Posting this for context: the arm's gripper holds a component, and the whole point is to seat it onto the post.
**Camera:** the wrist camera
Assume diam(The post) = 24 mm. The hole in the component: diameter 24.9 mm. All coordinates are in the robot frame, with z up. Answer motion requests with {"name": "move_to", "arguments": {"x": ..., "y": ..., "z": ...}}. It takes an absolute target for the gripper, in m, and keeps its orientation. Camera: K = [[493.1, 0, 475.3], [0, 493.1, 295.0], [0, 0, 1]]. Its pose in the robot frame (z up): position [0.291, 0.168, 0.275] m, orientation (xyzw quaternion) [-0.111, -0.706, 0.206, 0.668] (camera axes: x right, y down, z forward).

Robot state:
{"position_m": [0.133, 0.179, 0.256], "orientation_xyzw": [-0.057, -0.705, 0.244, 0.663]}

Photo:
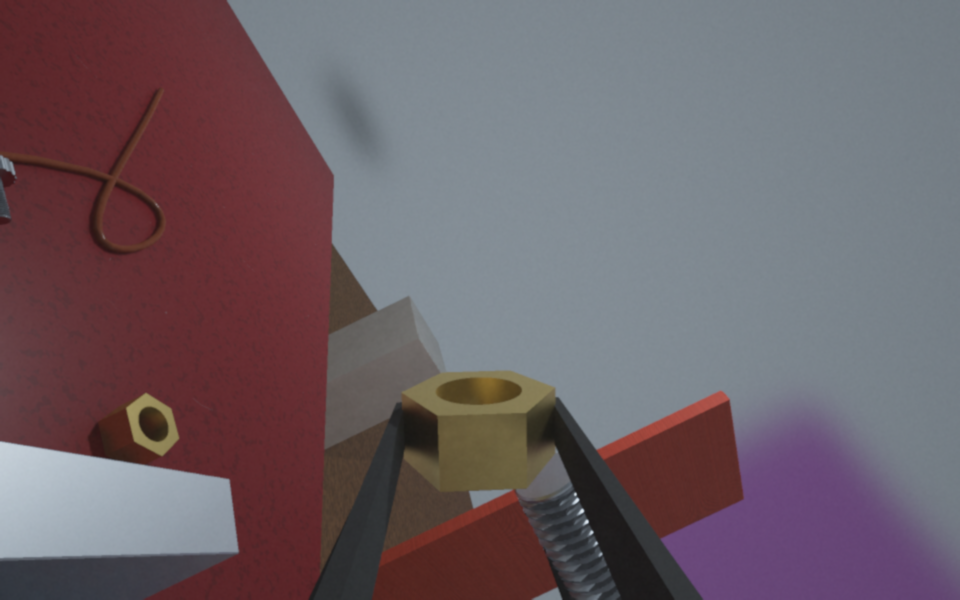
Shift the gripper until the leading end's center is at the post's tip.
{"name": "move_to", "arguments": {"x": 0.120, "y": 0.194, "z": 0.271}}
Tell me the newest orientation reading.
[-0.057, -0.705, 0.244, 0.663]
